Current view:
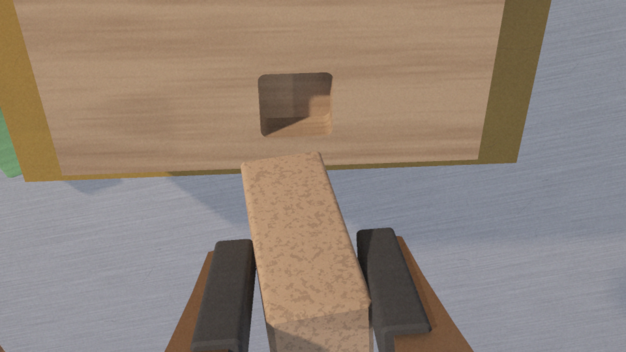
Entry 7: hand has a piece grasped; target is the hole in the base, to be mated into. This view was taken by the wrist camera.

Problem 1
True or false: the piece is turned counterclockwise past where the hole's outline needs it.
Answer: True

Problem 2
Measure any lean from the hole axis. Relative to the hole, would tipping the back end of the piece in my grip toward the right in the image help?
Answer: No

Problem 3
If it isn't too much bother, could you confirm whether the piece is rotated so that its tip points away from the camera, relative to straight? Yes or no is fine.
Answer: Yes

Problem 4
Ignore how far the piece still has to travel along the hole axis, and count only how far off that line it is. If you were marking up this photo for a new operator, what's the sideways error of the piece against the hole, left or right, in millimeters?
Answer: Left, 4.1 mm

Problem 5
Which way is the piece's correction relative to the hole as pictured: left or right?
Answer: Right

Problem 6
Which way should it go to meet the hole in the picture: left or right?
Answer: Right
